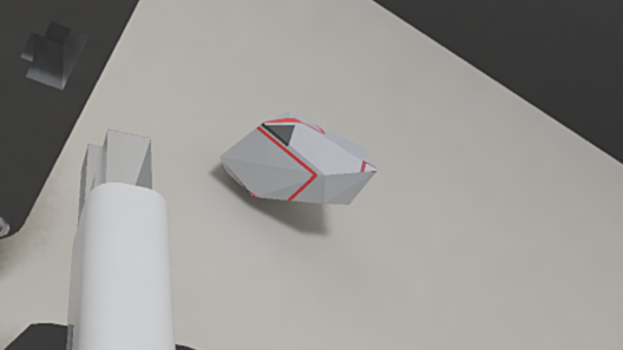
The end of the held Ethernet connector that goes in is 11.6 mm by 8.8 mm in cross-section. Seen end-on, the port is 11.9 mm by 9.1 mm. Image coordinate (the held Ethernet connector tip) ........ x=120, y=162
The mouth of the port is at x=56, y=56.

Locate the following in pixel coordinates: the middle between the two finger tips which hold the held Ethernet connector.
x=115, y=343
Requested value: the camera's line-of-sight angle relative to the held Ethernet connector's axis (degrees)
37°
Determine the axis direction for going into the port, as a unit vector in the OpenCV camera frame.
[-0.05, -0.68, 0.73]
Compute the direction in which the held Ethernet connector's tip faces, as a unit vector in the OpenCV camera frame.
[-0.01, -0.67, 0.74]
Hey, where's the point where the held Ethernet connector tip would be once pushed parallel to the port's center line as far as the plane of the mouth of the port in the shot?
x=114, y=69
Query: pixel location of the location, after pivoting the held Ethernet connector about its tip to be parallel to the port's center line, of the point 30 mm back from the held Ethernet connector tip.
x=128, y=307
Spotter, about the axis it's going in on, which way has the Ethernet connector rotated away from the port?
Counterclockwise
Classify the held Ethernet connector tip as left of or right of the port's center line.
Right
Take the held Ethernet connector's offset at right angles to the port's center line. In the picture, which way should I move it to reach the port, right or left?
left
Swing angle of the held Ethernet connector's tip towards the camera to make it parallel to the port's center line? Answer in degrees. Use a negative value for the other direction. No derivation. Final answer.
1
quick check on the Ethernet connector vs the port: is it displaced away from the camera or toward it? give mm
away from the camera, 2.6 mm
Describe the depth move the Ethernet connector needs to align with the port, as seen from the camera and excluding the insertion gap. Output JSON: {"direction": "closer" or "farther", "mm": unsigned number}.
{"direction": "closer", "mm": 2.6}
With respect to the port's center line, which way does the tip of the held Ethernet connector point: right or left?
Right
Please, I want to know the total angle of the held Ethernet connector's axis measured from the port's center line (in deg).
3°
